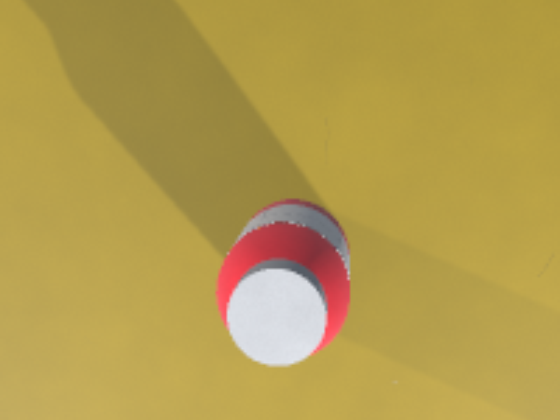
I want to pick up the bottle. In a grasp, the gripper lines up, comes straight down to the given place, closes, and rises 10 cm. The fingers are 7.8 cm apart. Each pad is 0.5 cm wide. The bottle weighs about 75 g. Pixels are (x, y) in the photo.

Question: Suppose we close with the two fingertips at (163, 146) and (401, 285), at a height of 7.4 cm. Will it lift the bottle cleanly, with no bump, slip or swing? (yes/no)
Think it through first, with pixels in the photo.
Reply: Way in: clear.
Between the pads: nothing. They close 0.5 cm to the side of it.
Answer: no
